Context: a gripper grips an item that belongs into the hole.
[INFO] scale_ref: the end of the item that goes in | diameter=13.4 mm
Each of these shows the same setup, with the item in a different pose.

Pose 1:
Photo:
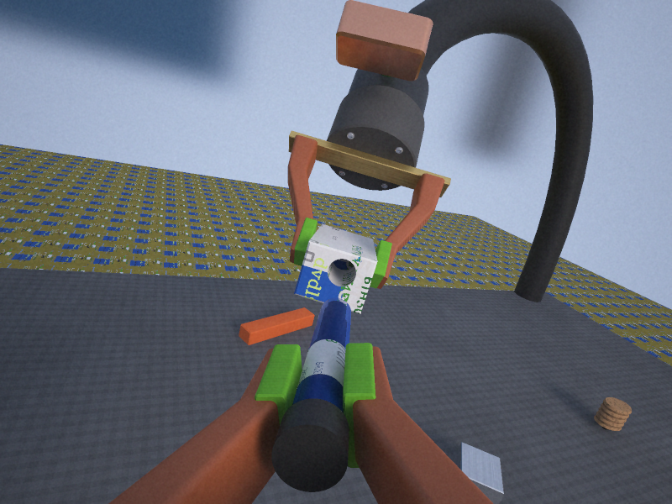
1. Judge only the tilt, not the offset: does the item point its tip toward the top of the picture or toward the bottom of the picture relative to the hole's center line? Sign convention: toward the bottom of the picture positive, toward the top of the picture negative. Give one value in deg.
0
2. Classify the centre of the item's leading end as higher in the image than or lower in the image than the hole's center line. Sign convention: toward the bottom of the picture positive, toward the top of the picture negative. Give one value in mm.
4
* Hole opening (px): (341, 272)
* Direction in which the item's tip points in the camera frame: [0.06, -0.19, 0.98]

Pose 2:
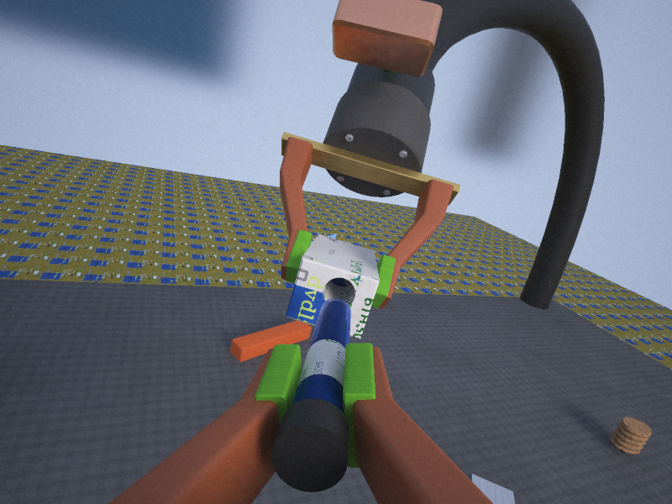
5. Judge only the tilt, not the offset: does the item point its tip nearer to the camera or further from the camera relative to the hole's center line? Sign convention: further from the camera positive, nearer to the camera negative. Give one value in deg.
0
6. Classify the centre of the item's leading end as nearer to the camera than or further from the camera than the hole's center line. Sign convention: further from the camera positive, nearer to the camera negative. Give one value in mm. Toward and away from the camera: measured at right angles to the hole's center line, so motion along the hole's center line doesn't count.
0
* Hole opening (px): (339, 293)
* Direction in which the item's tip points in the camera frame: [0.06, -0.19, 0.98]

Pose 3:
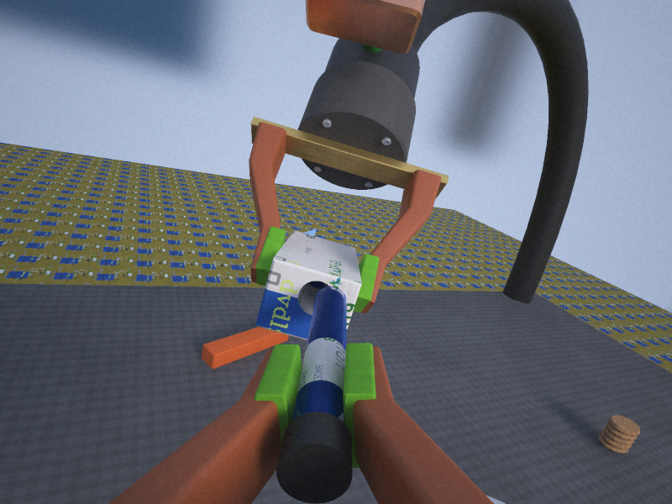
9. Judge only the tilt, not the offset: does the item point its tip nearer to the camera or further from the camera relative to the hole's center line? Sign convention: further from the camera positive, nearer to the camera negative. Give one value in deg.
-5
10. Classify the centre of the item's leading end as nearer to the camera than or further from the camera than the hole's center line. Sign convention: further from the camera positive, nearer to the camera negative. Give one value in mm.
-2
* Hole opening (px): (316, 298)
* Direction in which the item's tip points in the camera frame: [0.02, -0.29, 0.96]
